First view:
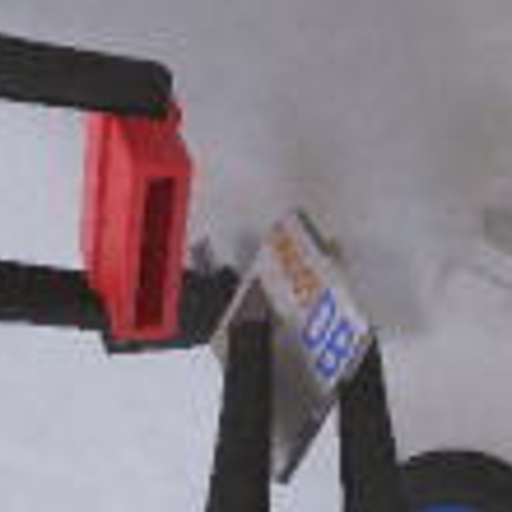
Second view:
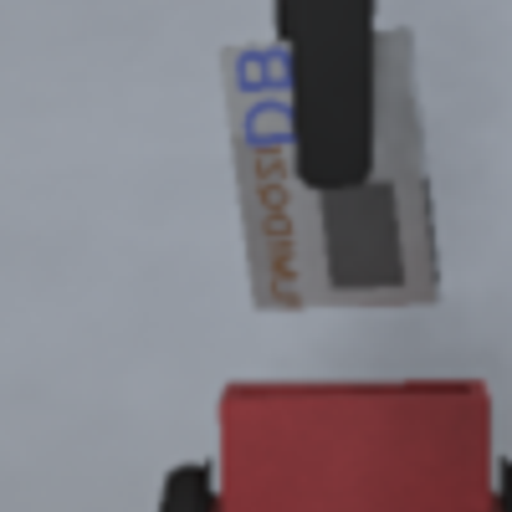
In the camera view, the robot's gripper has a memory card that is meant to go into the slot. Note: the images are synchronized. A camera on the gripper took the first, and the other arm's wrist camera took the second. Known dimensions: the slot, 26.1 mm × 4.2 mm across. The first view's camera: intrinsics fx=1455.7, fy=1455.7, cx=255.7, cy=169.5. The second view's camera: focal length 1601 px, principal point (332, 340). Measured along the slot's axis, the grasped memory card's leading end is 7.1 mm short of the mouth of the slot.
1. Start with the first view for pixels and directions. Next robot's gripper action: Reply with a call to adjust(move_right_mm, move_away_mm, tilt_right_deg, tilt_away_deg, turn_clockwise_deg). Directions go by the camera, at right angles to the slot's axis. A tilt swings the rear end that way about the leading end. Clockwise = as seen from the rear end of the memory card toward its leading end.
adjust(-11.9, -4.2, -2, 6, -23)

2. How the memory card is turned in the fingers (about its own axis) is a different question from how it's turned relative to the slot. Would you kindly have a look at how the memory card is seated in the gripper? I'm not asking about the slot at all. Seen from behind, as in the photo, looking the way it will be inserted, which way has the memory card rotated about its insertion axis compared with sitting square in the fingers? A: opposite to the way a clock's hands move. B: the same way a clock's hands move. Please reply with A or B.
B

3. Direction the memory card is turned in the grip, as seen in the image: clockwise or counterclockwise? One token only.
clockwise

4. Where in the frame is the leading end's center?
(253, 274)

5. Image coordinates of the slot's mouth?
(154, 255)

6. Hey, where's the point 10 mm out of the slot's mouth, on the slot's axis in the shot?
(170, 298)

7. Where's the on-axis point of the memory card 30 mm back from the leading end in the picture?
(321, 398)

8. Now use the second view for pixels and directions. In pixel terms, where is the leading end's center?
(346, 305)

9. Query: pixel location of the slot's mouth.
(354, 389)

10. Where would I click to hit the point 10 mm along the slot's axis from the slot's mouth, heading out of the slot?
(353, 303)

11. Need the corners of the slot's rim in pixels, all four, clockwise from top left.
(241, 386), (467, 383), (470, 392), (239, 395)

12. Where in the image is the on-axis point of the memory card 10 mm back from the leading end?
(336, 224)

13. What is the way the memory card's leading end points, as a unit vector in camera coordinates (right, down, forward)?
[0.12, 0.97, 0.23]

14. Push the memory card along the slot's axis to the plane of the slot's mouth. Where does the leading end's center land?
(346, 363)

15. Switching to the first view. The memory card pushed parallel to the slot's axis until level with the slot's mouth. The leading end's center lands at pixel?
(240, 245)

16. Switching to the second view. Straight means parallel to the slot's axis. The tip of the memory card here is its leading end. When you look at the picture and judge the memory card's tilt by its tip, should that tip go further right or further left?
The tip should go further left.

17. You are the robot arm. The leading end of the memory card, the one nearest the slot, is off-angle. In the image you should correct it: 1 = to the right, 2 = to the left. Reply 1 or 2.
2
